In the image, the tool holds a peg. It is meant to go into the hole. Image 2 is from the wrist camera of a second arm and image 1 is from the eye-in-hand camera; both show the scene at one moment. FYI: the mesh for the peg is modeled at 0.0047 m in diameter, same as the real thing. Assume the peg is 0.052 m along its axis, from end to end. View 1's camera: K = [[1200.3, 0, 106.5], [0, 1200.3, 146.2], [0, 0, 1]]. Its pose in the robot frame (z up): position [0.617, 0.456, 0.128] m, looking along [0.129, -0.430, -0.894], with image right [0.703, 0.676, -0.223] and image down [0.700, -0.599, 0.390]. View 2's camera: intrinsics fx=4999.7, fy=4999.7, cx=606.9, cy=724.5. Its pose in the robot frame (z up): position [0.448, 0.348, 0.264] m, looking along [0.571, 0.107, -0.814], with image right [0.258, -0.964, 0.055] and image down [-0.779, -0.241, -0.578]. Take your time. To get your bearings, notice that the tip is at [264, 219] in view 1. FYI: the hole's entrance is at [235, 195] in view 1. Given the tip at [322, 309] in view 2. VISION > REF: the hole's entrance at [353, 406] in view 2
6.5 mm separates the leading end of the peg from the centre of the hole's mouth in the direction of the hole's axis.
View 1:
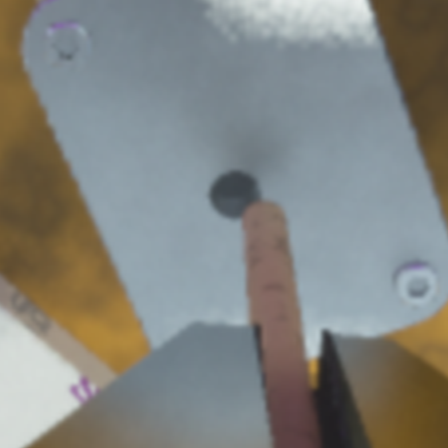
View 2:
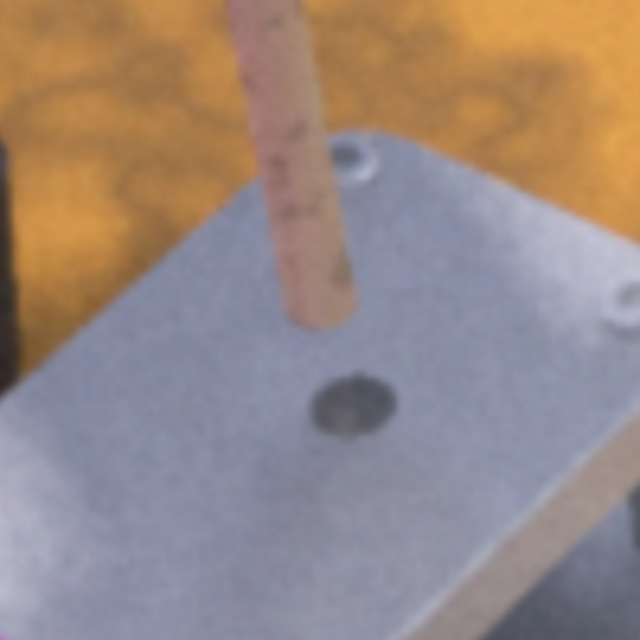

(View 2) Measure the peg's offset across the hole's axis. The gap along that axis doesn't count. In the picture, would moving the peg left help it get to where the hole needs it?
No
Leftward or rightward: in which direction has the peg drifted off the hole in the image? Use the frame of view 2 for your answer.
Leftward
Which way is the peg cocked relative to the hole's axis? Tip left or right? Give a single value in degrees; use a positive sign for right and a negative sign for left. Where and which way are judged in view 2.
0
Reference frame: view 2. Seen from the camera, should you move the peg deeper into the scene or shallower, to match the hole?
Shallower
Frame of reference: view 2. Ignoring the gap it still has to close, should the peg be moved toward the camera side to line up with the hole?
Yes
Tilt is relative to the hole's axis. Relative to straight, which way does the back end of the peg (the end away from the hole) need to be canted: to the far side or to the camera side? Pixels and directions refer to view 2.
Far side
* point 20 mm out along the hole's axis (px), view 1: [246, 271]
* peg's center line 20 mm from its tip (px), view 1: [273, 302]
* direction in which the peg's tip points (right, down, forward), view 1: [0.08, -0.32, 0.94]
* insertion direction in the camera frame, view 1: [0.05, -0.33, 0.94]
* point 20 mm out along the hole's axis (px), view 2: [309, 178]
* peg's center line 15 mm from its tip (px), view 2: [290, 141]
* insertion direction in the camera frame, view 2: [0.10, 0.67, 0.74]
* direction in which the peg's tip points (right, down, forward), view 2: [0.09, 0.64, 0.76]
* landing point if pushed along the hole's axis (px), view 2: [336, 381]
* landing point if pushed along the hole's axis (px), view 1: [259, 196]
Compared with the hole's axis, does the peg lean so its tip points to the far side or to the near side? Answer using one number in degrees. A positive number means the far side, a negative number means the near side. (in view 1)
1
